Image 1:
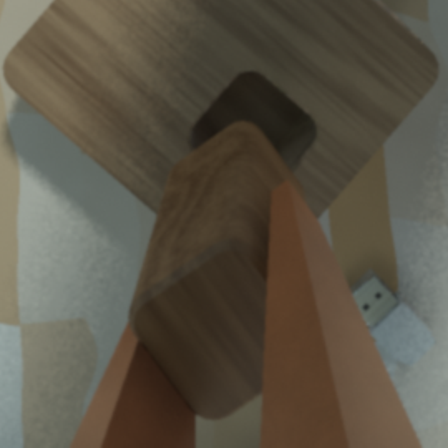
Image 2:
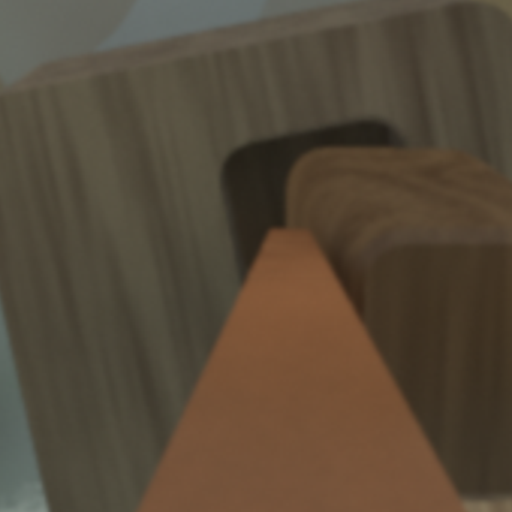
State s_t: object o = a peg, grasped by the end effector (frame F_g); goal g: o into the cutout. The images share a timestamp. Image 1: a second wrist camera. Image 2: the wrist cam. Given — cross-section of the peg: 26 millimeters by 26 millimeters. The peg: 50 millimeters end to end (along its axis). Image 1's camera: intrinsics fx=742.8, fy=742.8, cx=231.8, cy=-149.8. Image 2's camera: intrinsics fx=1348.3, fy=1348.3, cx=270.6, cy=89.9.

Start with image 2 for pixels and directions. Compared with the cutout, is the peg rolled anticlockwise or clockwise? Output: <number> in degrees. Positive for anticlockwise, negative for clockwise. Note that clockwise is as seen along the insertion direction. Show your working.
Across its tip, its midline runs from (293, 246) to (474, 246)
Matched to the cutout, that would run from (294, 266) to (472, 227)
So it's rolled about 13° clockwise
Answer: -13

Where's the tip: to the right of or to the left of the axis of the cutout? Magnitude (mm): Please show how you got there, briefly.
Tip at (384, 246), cutout at (323, 223)
Gap along the axis ≈ 18.4 mm
Pushed straight in, it lands at (369, 216)
Its miss has a component of 46.0 px to the right
Scale that way ≈ 7.03 px/mm
Offset = 46.0 / 7.03 = 6.5 mm
Answer: 6.5 mm right

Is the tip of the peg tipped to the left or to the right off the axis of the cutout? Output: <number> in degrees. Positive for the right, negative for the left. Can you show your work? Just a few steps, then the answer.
Tip at (384, 246)
50 mm back along its center line: (487, 369)
If it were straight, that would be at (444, 373)
The difference has a component of 43.2 px to the right
At about 10.86 px/mm, that's 43.2 / 10.86 = 4.0 mm
Its back end leans asin(4.0 / 50) = 5° that way, so its tip points to the left
Answer: -5

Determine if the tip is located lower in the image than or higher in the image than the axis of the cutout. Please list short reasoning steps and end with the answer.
Tip at (384, 246), cutout at (323, 223)
Gap along the axis ≈ 18.4 mm
Pushed straight in, it lands at (369, 216)
Its miss has a component of 6.9 px toward the top of the picture
Scale that way ≈ 6.92 px/mm
Offset = 6.9 / 6.92 = 1.0 mm
Answer: higher

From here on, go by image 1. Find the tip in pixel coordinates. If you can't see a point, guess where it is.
(236, 185)

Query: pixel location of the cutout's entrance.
(253, 135)

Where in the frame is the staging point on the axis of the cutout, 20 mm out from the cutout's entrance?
(256, 168)

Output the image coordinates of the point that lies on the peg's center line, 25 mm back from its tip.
(230, 247)

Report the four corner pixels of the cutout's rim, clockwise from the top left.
(248, 63), (326, 130), (258, 207), (181, 140)

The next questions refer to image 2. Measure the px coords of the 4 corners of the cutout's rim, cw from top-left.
(212, 150), (399, 113), (433, 295), (249, 332)

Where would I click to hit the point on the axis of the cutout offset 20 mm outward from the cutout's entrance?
(334, 257)

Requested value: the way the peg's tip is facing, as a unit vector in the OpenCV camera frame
[-0.11, -0.11, 0.99]

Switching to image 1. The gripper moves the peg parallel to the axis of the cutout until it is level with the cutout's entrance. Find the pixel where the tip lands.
(236, 153)

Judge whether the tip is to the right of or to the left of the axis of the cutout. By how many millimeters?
4.7 mm left

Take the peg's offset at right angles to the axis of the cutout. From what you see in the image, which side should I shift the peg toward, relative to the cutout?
The right
